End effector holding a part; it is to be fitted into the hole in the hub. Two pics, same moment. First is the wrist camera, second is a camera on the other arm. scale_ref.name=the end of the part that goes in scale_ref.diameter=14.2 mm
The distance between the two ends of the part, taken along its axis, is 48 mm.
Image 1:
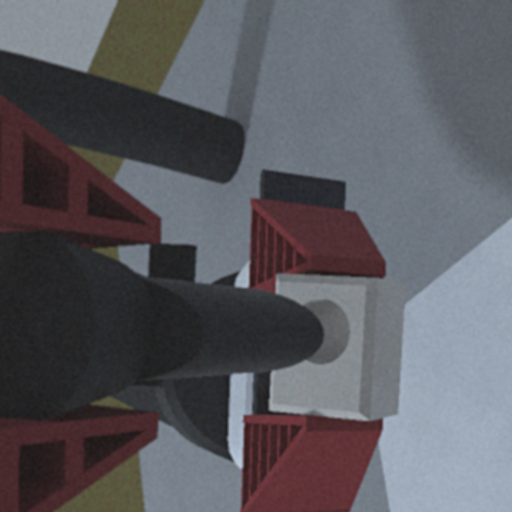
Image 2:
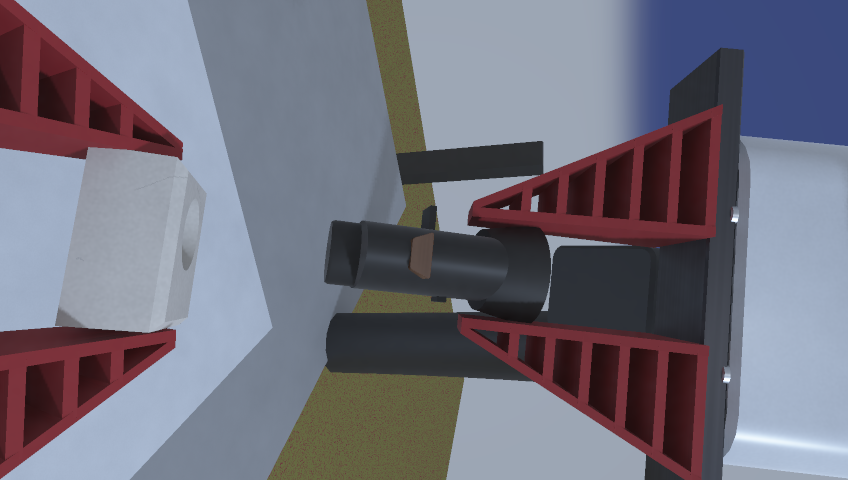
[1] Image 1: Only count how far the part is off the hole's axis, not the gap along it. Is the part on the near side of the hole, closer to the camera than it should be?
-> Yes

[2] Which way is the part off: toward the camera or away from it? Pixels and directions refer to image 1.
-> Toward the camera, 4 mm.
